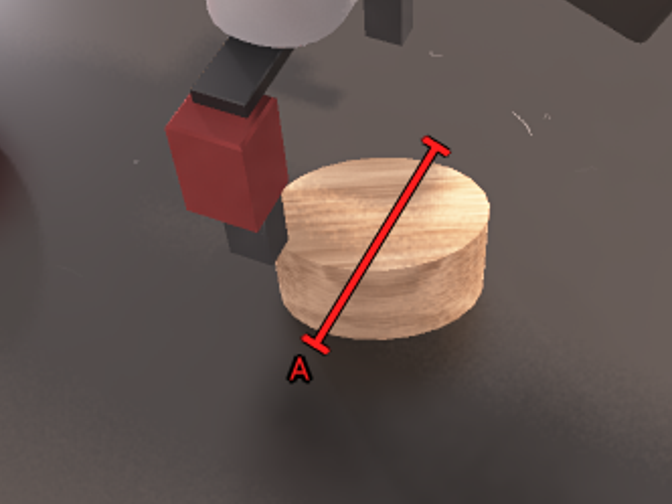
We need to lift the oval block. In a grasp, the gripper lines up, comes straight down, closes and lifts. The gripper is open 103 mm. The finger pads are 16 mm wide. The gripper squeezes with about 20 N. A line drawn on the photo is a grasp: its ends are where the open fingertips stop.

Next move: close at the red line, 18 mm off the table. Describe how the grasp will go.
It's held firmly, and lifts cleanly.
